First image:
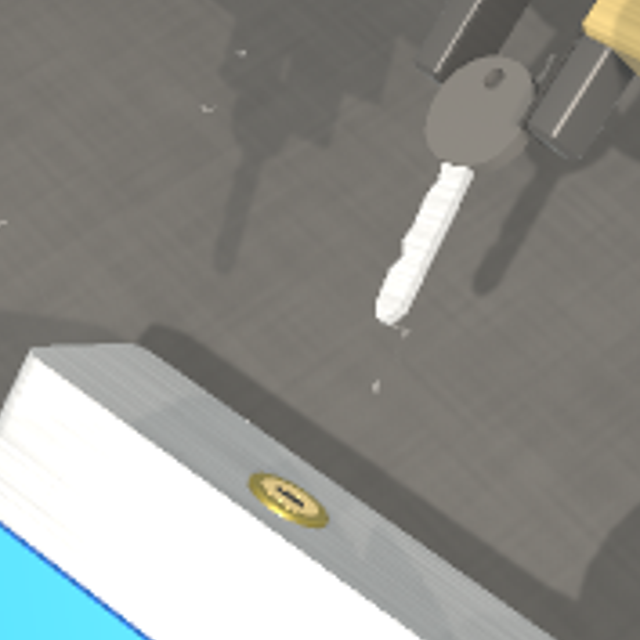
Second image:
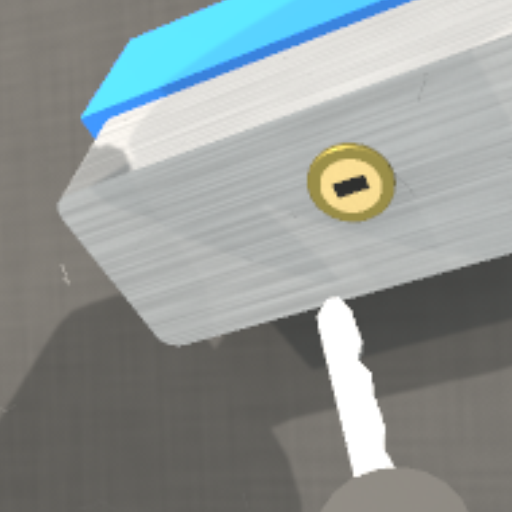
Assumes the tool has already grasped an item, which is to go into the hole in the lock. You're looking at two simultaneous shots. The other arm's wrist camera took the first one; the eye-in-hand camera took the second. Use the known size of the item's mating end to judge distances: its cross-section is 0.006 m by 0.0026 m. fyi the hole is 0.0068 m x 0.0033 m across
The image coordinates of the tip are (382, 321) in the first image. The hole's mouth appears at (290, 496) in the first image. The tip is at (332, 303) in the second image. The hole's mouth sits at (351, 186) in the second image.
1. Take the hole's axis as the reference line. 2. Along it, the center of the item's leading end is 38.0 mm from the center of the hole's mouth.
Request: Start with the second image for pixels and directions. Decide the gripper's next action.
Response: Swing the item's back end 17° to the left and 11° nearer to the camera, pivoting on its tip. Roll it 20° anticlockwise, as seen from its back end. Move the item 1 mm to the right and 3 mm further from the camera. Then push it straight in.
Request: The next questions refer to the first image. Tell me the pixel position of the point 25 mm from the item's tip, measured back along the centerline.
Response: (445, 193)
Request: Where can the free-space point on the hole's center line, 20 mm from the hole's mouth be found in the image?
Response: (342, 407)
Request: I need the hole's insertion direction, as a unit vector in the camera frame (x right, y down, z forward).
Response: [-0.47, 0.79, 0.39]
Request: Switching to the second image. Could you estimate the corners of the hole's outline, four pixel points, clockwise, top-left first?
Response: (331, 184), (363, 174), (370, 188), (338, 198)
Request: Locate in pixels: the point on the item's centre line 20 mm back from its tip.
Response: (361, 413)
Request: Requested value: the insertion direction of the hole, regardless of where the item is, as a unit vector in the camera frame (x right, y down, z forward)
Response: [0.03, -0.70, 0.71]
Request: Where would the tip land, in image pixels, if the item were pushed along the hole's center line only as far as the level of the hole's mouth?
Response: (347, 172)
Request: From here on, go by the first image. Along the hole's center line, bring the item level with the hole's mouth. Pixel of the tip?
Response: (281, 496)
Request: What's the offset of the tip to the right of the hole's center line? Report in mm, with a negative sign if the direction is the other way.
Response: -2
